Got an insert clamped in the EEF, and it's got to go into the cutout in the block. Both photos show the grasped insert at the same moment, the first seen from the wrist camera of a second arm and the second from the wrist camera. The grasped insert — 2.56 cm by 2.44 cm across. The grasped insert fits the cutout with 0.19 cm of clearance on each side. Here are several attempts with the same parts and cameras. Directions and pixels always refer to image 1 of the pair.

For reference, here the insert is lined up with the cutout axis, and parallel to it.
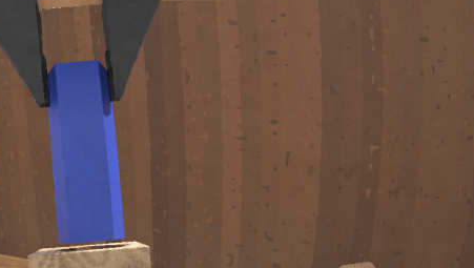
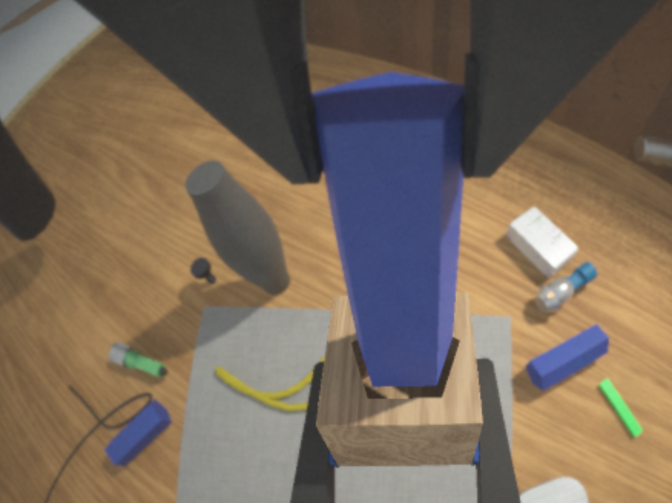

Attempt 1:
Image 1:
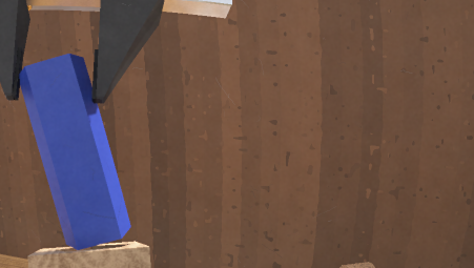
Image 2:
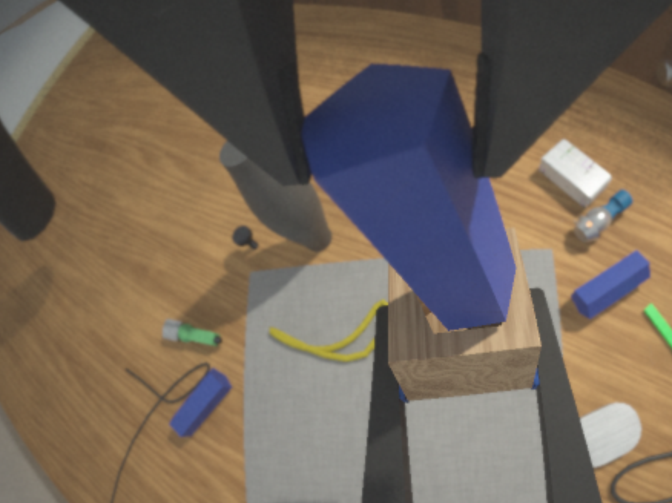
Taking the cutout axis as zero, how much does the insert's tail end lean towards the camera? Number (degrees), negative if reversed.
10

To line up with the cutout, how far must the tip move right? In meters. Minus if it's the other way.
-0.003
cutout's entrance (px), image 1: (92, 247)
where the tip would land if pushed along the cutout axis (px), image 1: (99, 247)

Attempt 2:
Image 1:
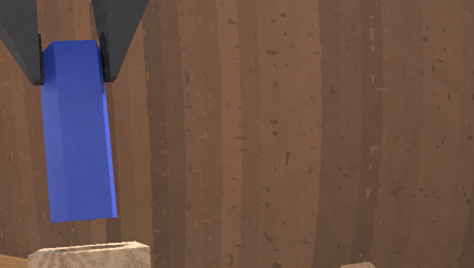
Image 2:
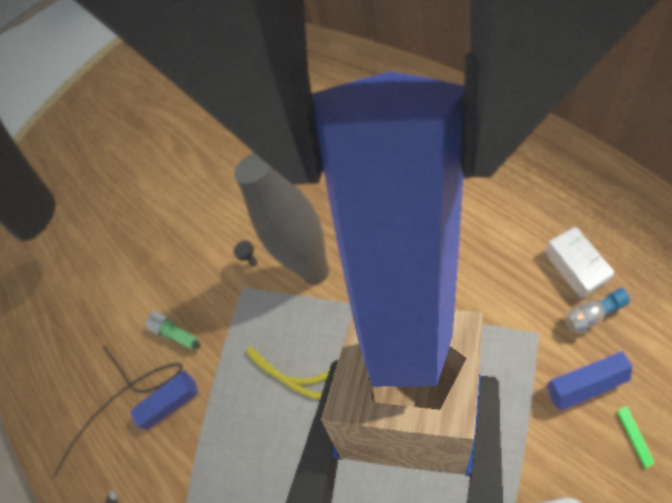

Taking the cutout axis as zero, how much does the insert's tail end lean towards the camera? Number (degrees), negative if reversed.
0

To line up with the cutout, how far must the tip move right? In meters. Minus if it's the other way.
0.002
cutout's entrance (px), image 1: (92, 247)
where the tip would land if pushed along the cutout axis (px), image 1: (88, 248)

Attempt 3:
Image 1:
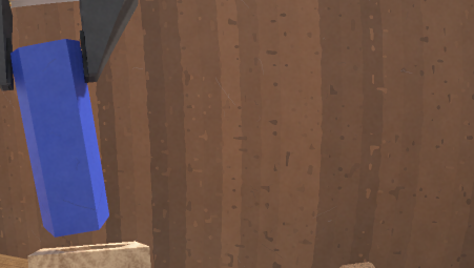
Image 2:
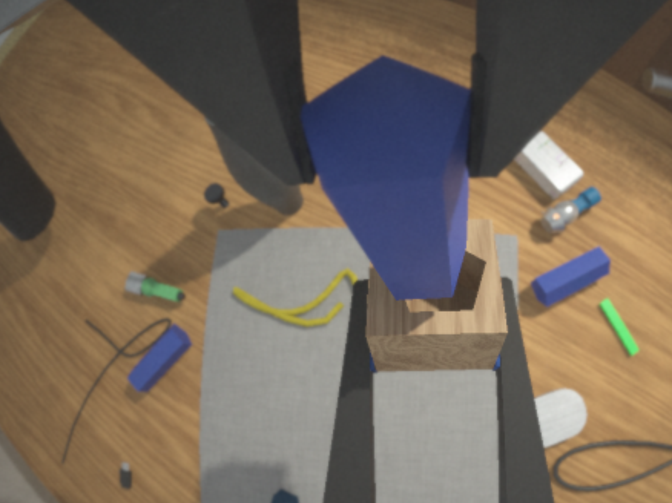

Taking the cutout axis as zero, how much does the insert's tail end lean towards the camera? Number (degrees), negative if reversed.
17

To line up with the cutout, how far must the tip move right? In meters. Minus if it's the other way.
0.005
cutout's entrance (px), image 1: (92, 247)
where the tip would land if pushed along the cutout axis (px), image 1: (78, 249)

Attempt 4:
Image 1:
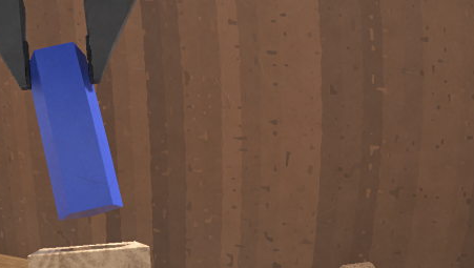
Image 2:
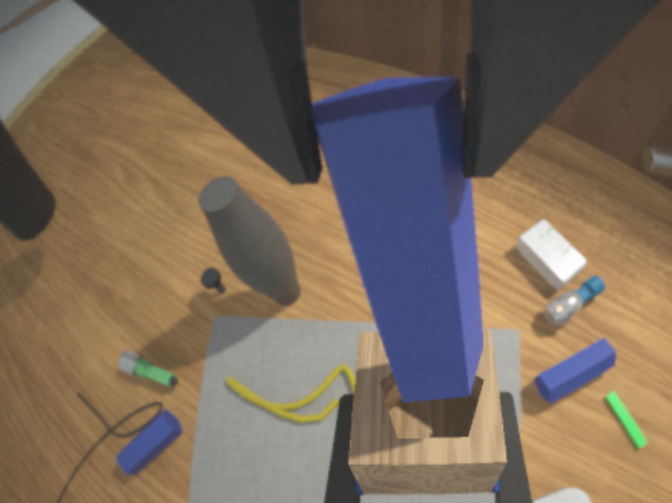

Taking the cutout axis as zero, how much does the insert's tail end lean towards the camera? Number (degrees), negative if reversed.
-5

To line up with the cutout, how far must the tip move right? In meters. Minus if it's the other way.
-0.001
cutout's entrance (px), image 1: (92, 247)
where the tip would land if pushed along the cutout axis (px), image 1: (94, 247)

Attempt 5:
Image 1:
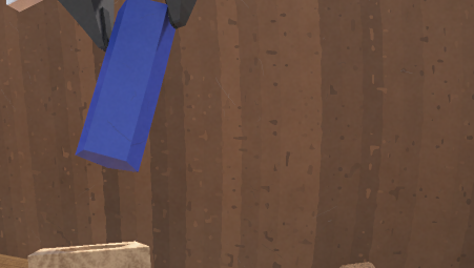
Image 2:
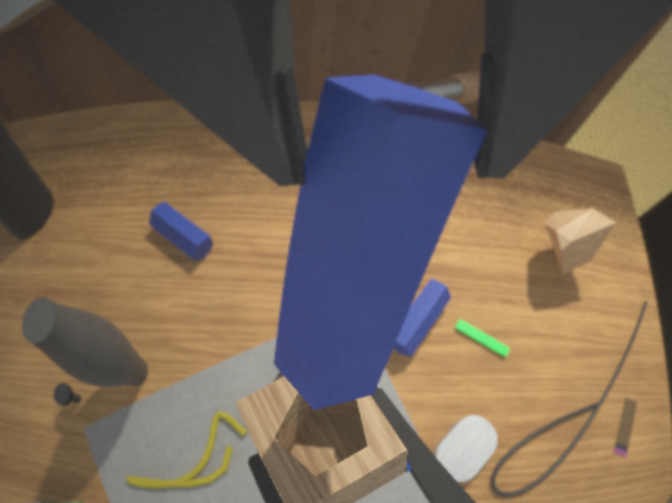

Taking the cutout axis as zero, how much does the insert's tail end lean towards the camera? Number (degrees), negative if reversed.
-3

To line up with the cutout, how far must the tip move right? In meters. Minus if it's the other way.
-0.008
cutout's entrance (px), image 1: (92, 247)
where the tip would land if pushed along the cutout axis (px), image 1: (113, 245)
